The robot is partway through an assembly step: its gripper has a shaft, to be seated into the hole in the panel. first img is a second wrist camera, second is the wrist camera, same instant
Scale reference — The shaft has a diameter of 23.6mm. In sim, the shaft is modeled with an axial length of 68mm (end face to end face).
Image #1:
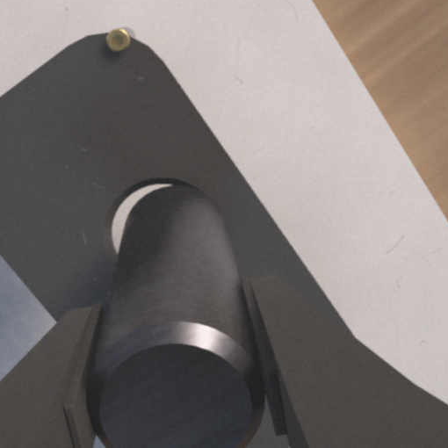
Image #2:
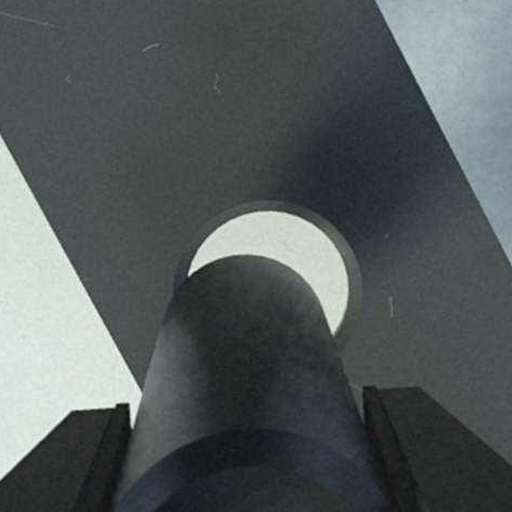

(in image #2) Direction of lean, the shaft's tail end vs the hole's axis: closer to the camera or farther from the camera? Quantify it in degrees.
1° closer
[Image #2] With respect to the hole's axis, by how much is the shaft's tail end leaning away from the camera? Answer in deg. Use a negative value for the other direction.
-1
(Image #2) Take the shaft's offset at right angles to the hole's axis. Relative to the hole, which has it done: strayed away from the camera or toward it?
away
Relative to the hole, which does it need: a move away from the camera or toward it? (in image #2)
toward
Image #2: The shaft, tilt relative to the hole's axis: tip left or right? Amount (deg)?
1° left
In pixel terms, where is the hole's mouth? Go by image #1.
(162, 235)
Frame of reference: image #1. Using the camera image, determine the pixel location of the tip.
(175, 233)
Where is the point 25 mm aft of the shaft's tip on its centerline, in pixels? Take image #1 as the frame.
(175, 277)
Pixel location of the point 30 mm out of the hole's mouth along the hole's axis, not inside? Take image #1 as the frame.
(162, 283)
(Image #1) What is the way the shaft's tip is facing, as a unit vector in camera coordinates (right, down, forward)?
[0.00, -0.30, 0.95]
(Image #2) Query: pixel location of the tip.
(244, 333)
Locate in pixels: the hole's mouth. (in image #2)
(267, 294)
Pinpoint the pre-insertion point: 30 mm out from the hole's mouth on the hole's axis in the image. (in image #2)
(271, 360)
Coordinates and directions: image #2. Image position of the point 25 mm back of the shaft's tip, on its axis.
(246, 393)
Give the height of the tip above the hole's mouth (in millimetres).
8.8
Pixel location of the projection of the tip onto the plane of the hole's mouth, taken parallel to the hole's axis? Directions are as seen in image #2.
(245, 315)
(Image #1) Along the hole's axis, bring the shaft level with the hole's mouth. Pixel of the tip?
(175, 221)
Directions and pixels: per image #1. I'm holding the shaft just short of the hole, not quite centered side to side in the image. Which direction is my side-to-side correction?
Leftward.
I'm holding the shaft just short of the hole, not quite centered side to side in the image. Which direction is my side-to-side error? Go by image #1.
Rightward.
